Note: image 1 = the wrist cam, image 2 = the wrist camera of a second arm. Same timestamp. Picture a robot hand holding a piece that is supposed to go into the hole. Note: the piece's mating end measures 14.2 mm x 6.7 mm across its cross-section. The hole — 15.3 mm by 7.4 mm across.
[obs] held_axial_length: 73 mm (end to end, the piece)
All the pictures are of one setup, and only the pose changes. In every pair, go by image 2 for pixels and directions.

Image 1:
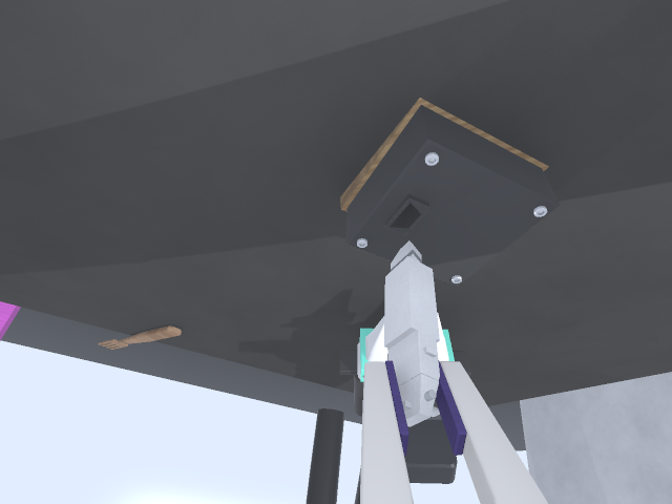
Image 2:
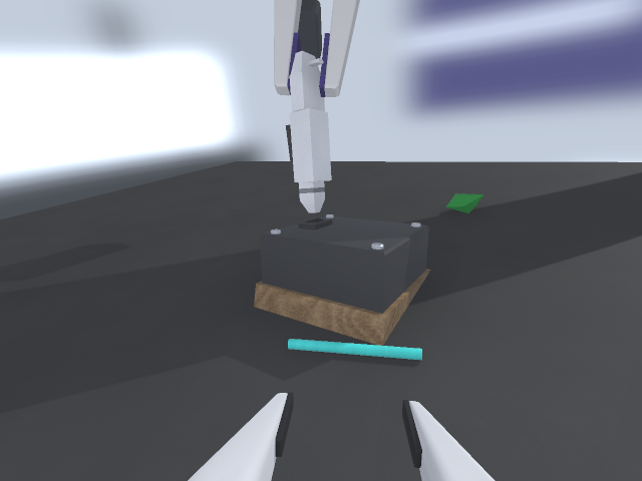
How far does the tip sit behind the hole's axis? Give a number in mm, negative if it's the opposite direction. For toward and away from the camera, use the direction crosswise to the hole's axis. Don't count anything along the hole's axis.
-10.3
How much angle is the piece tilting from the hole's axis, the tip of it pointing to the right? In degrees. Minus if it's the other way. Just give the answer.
3
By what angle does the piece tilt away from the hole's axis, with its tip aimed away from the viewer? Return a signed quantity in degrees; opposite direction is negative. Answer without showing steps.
-4
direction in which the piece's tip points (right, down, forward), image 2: [0.06, 0.98, 0.17]
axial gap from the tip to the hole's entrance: 6.1 mm

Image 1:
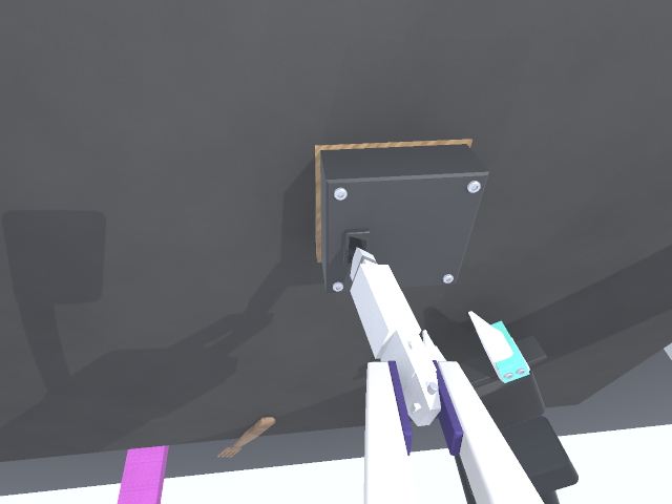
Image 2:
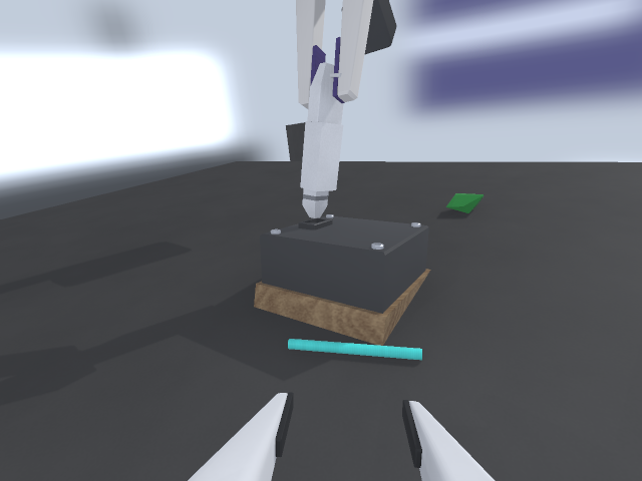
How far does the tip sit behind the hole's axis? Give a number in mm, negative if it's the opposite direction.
-0.1
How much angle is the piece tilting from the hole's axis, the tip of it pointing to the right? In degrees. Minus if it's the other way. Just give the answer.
-6
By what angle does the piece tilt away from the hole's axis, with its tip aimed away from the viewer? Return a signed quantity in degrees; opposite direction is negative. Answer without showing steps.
4
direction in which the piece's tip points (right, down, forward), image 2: [-0.10, 0.95, 0.31]
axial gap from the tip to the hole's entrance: 1.9 mm

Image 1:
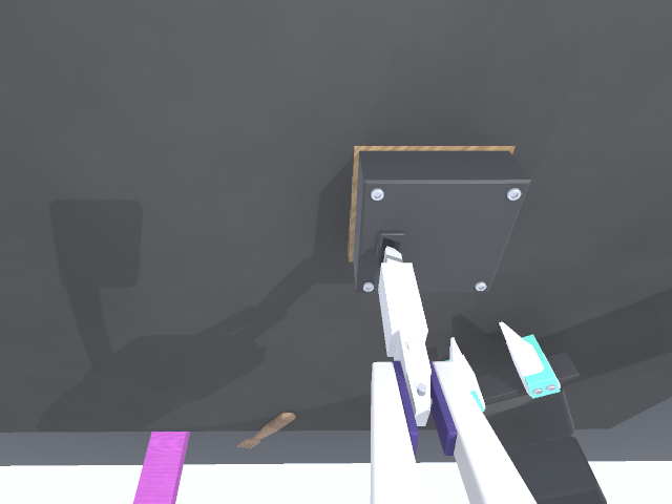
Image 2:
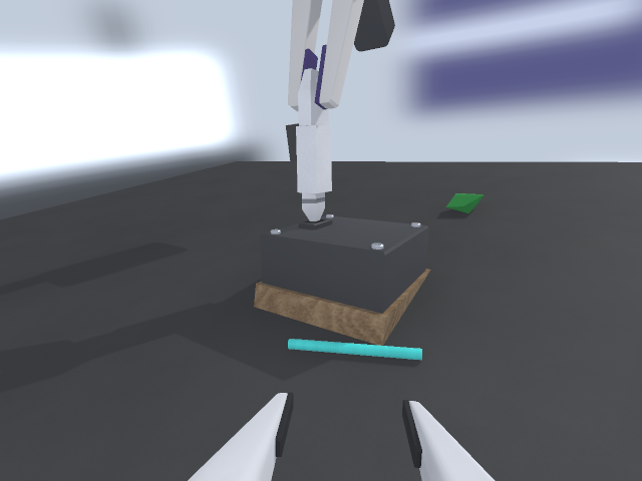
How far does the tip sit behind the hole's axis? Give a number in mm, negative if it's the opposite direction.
0.1
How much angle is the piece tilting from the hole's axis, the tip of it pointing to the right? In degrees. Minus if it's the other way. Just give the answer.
0
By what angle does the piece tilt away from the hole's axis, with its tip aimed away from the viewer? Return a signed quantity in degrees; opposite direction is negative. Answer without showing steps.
0
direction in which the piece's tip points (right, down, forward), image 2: [0.01, 0.97, 0.24]
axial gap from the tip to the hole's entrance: 0.2 mm

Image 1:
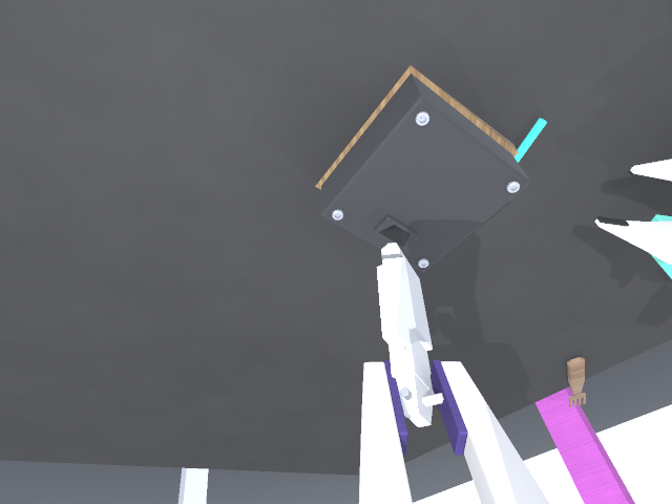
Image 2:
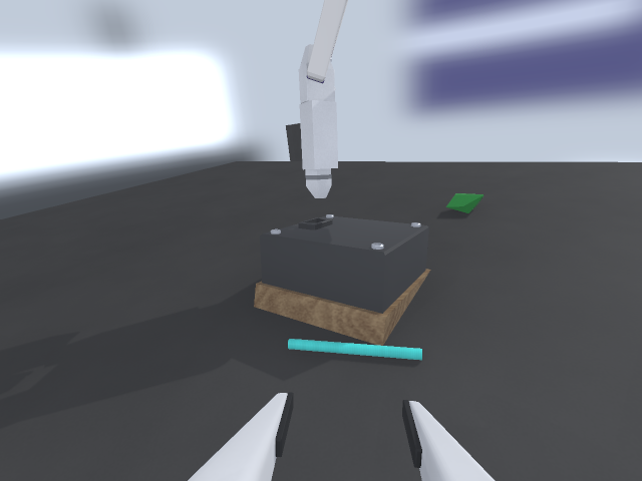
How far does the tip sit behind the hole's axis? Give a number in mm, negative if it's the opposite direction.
2.7
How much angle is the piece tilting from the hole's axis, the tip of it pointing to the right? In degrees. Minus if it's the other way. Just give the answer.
2
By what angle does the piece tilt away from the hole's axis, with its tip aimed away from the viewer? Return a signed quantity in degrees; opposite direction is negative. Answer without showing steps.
-1
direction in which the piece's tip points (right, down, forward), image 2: [0.04, 0.97, 0.22]
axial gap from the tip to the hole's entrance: 11.7 mm

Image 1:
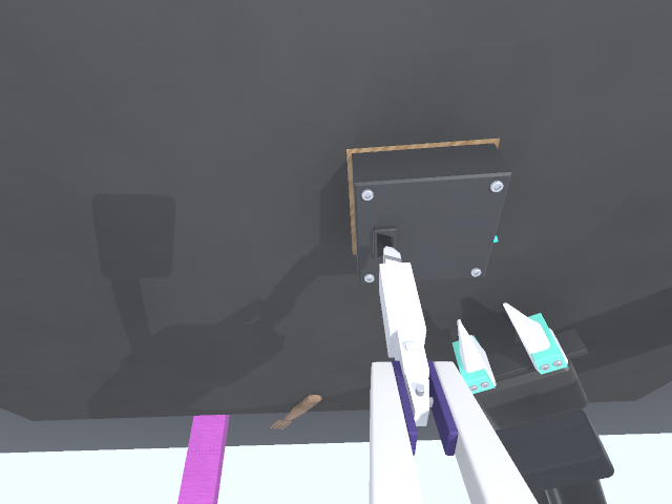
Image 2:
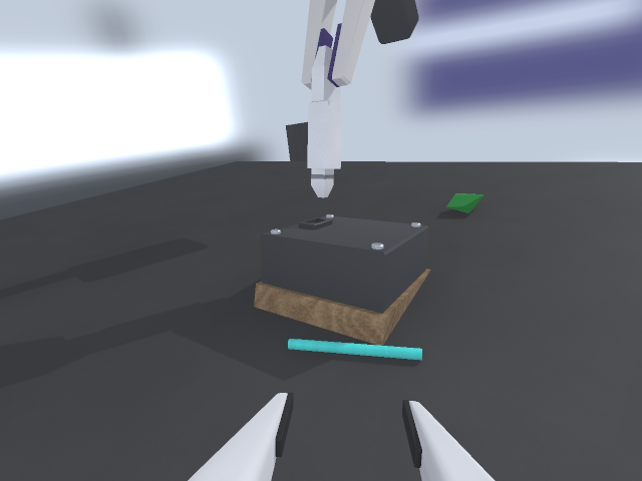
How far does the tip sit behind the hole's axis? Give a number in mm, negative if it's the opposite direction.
5.9
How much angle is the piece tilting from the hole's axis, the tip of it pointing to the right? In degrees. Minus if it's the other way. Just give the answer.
-2
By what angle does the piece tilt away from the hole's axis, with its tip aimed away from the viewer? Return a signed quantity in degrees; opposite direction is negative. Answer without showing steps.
-1
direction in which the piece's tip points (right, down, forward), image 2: [-0.03, 0.98, 0.22]
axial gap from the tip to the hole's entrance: 11.8 mm
